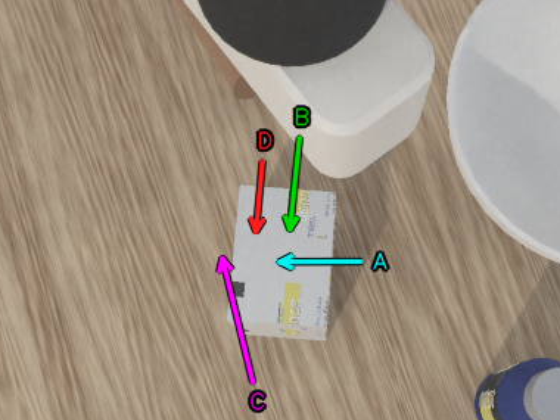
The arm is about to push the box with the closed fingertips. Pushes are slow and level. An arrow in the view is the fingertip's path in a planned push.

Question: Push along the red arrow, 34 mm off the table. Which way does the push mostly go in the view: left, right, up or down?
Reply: down

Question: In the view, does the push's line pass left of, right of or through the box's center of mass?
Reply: Left of it

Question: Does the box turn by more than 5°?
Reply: Yes.
